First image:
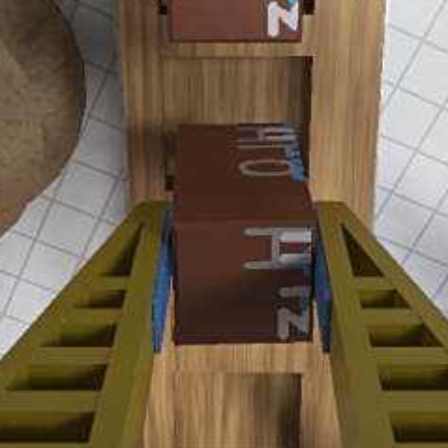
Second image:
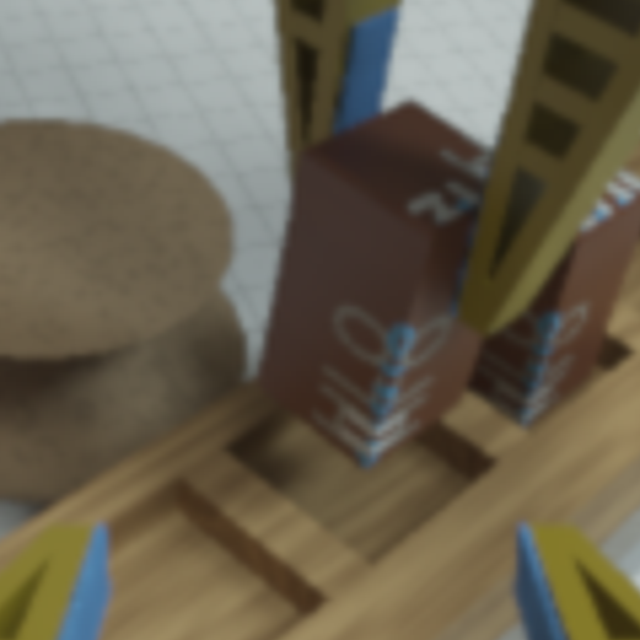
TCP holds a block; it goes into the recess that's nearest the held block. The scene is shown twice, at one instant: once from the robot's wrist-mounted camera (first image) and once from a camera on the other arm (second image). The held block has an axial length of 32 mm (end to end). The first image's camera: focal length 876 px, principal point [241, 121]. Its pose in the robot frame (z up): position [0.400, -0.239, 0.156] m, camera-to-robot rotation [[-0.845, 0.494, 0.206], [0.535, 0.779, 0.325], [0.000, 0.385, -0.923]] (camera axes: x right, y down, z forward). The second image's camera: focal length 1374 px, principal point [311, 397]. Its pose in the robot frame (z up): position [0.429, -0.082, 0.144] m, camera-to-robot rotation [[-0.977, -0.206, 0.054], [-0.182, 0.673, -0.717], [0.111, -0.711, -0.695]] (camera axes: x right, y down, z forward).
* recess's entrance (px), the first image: [236, 126]
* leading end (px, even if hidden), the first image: [234, 173]
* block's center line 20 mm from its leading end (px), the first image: [240, 237]
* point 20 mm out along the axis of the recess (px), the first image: [235, 182]
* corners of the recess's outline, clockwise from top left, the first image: [160, 56], [312, 56], [308, 191], [165, 191]
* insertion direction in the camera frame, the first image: [0.00, -0.39, 0.92]
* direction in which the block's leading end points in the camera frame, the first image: [-0.04, -0.35, 0.94]
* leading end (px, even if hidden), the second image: [357, 398]
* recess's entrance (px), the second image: [362, 455]
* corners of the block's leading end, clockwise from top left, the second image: [262, 389], [352, 333], [450, 406], [363, 469]
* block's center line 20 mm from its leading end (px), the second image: [395, 257]
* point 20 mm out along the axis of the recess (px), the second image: [388, 328]
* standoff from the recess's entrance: 11 mm
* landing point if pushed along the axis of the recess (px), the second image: [344, 466]
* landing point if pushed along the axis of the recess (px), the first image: [235, 142]
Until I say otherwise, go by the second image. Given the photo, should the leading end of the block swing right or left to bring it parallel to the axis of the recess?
right
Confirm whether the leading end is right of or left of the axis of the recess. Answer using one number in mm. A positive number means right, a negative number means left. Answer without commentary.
-2
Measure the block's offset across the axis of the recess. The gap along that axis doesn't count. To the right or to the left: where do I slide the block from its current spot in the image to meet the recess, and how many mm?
To the right, 2 mm
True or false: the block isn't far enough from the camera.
True
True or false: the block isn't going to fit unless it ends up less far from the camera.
False
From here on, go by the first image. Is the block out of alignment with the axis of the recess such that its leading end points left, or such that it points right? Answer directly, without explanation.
left
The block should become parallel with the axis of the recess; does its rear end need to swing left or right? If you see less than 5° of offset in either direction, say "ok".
ok
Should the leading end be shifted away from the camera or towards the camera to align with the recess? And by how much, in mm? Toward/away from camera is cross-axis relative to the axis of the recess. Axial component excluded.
3 mm towards
